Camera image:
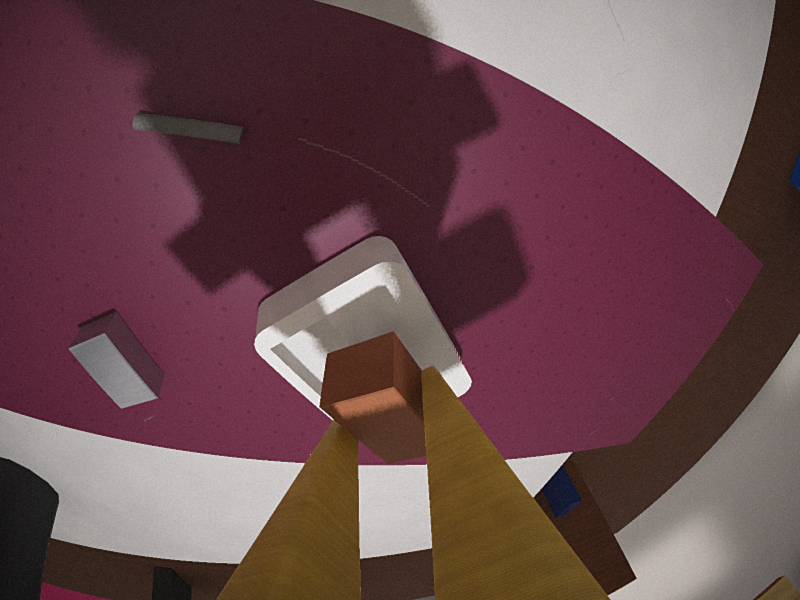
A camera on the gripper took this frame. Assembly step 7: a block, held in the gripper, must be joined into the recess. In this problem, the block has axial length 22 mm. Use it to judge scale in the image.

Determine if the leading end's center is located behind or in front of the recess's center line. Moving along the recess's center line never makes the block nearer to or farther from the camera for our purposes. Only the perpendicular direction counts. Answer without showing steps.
In front

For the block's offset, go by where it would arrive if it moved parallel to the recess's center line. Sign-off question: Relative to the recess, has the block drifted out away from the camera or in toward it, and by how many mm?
In toward the camera, 7.6 mm

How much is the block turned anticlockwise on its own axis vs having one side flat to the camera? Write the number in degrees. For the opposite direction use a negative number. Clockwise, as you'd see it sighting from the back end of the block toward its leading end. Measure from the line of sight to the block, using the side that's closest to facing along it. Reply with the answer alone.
27

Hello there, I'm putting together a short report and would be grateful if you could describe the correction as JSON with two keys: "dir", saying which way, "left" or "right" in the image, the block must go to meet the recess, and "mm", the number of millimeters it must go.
{"dir": "left", "mm": 21.7}

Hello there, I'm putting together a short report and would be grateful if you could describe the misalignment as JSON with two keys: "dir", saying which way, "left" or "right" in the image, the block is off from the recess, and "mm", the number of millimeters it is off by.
{"dir": "right", "mm": 21.7}

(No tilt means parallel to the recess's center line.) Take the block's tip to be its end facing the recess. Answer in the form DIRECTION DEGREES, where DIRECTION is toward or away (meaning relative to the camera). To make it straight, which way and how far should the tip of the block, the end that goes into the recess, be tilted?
away 5

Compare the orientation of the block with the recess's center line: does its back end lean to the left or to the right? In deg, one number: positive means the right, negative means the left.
-13
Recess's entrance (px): (330,368)
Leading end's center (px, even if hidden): (390,379)
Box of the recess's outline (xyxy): [269, 317, 383, 409]
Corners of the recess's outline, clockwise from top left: (269,348), (325,317), (383,384), (334,409)
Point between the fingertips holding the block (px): (388,396)
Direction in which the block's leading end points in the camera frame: [-0.01, -0.66, 0.75]

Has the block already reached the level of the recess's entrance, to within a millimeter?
No
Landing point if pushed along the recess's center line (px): (380,344)
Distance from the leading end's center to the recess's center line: 23.0 mm
